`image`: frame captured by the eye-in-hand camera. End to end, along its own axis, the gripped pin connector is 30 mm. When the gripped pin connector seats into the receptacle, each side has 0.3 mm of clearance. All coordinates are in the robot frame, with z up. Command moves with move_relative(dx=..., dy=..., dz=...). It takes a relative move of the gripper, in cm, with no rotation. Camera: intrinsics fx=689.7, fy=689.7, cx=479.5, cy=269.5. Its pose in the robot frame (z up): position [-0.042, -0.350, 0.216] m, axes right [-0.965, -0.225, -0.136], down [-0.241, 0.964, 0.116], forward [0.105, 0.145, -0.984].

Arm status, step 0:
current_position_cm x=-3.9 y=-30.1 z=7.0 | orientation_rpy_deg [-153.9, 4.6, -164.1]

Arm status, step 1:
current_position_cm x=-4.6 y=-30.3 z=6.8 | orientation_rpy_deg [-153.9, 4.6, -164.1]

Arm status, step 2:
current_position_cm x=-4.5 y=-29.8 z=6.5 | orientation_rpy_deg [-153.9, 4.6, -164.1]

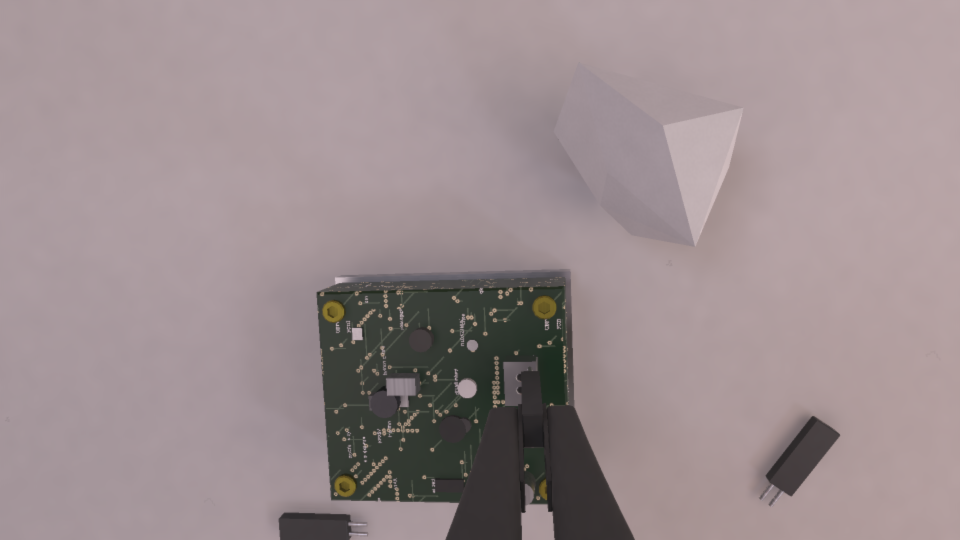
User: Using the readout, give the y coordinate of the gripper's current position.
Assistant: -29.8
